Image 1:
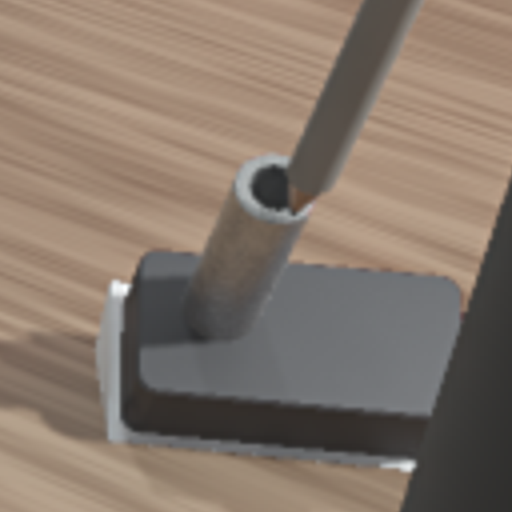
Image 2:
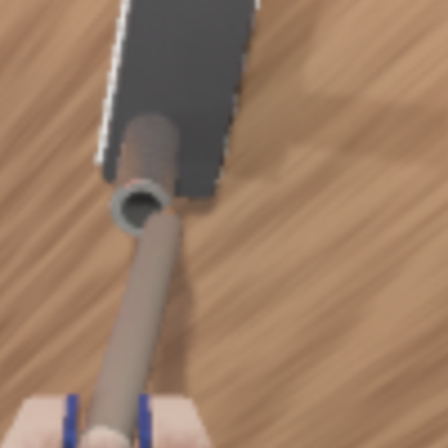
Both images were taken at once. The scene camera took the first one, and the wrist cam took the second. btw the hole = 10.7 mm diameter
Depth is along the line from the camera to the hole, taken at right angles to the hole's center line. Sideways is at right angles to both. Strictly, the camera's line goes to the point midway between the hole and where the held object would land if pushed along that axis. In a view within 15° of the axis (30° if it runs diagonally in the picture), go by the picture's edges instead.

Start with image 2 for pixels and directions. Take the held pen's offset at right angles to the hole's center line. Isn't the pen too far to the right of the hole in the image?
Yes
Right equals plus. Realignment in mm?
-7.1 mm
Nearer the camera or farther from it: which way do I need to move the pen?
Farther from it.
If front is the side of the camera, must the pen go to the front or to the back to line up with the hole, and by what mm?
To the back, 2.2 mm.
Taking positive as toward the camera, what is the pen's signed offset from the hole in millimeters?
+2.2 mm
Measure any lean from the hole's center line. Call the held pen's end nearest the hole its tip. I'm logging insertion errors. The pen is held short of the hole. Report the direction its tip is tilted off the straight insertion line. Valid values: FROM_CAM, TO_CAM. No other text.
FROM_CAM
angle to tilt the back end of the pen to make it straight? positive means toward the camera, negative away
-2°
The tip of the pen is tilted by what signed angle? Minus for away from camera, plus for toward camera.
-2°
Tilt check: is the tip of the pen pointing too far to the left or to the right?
right
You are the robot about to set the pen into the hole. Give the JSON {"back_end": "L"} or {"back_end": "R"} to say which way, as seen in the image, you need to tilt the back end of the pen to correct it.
{"back_end": "R"}
